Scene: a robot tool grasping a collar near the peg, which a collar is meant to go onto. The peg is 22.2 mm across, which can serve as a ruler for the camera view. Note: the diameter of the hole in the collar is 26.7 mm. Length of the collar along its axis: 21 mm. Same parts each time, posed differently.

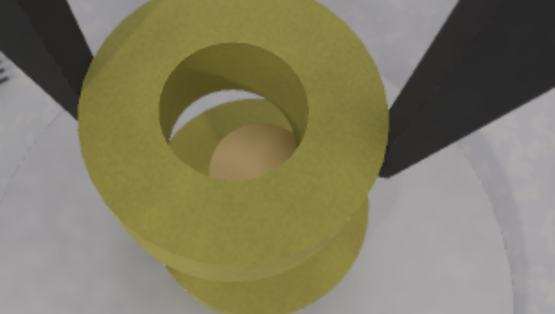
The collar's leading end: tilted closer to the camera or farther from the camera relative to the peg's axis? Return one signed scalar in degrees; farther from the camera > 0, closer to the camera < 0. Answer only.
-2
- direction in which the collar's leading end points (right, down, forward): [-0.01, 0.37, 0.93]

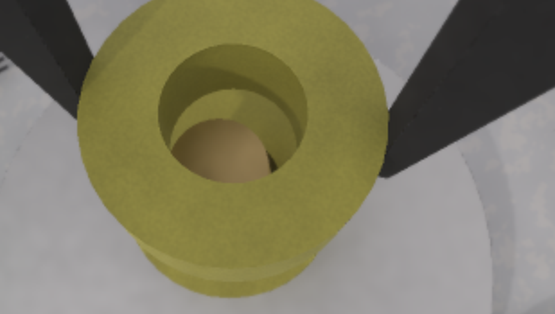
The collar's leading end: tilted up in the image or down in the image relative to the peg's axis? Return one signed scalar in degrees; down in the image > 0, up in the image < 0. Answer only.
5
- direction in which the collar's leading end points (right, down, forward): [0.00, 0.35, 0.94]

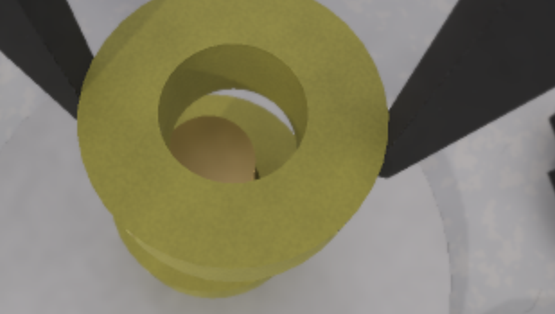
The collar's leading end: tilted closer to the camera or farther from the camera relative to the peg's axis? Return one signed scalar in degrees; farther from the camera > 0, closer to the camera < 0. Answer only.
0
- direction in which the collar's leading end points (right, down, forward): [0.00, 0.35, 0.94]

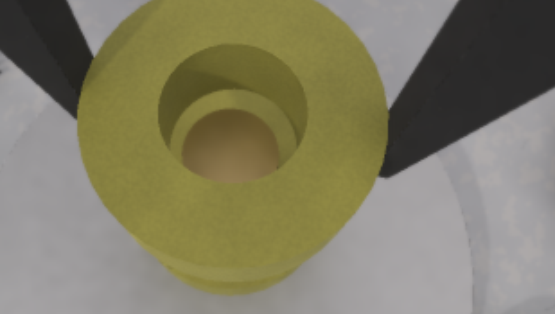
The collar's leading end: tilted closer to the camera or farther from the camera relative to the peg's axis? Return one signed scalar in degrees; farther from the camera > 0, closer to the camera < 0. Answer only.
0
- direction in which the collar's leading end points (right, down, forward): [0.00, 0.35, 0.94]

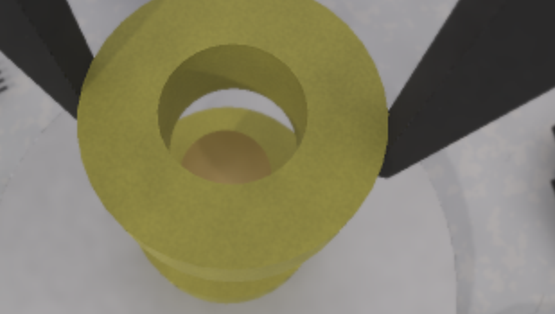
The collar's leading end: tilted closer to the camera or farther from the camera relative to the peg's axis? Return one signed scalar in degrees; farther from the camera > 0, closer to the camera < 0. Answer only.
0
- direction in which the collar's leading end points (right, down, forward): [0.00, 0.34, 0.94]

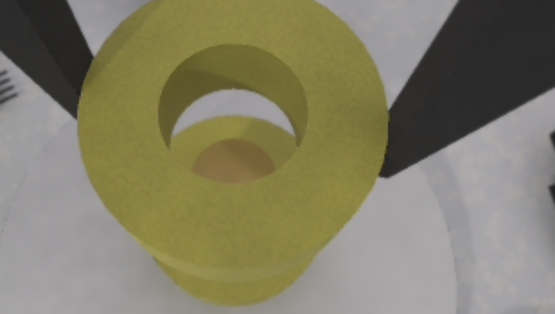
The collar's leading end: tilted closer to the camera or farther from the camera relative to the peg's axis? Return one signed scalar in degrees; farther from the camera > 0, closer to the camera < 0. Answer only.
0
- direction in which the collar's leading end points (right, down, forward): [0.00, 0.35, 0.94]

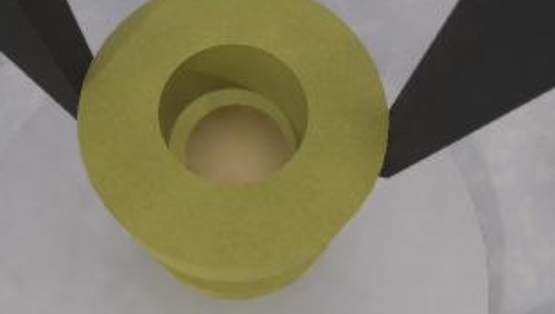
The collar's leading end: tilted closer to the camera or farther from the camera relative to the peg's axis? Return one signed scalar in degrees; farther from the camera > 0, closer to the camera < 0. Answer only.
0
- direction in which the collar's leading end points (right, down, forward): [-0.01, 0.34, 0.94]

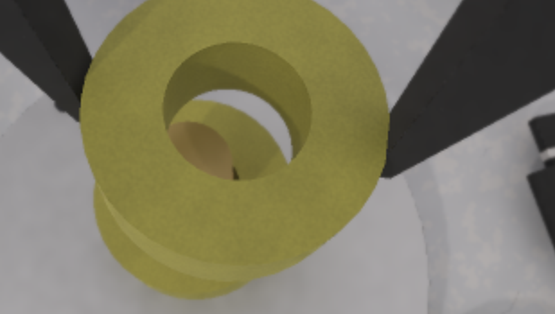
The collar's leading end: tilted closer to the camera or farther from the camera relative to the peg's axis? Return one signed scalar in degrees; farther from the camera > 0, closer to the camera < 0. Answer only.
0
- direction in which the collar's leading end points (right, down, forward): [-0.09, 0.36, 0.93]
